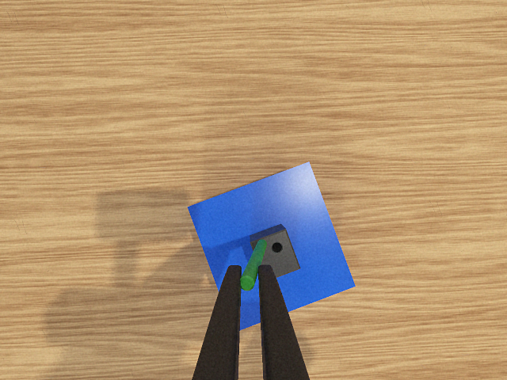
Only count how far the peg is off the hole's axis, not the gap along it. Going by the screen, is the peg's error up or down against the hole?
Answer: The error is up on the screen.
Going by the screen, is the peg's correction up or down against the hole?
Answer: The correction is down on the screen.
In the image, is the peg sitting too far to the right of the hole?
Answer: No
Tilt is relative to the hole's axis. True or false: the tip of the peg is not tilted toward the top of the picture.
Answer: False
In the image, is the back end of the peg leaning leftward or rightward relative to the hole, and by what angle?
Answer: Leftward, 8°
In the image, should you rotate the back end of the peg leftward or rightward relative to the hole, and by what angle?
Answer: Rightward, 8°
